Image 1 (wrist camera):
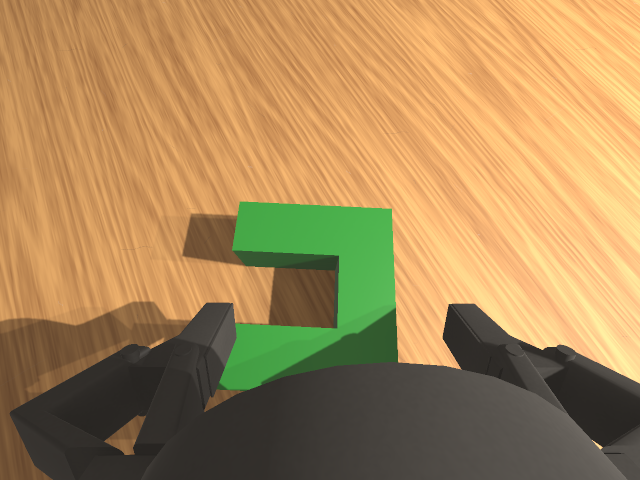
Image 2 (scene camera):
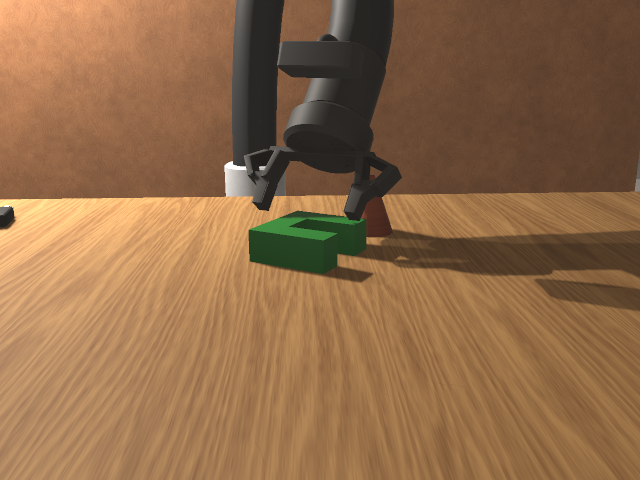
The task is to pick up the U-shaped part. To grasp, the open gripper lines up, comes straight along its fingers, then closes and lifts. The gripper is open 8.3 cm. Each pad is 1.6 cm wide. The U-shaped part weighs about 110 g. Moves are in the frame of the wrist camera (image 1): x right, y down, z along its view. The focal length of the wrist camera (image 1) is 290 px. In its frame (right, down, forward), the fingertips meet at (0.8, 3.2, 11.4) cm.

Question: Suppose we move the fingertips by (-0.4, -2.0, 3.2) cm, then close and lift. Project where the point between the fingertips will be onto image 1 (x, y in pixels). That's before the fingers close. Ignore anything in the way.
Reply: (328, 263)

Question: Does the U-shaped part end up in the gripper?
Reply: No.
